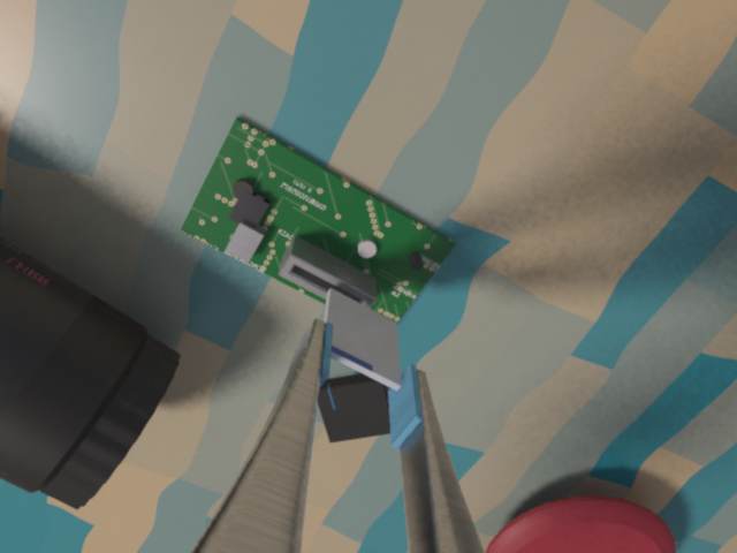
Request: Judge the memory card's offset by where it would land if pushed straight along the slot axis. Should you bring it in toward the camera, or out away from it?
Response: In toward the camera
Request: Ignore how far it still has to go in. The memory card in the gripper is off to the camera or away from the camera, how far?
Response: Away from the camera, 5 mm.
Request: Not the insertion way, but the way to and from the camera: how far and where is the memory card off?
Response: 5 mm too far from the camera
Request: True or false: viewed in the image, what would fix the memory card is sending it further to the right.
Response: False
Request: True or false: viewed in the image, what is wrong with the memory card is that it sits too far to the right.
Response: True
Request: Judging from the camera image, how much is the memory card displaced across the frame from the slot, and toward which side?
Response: 11 mm toward the right
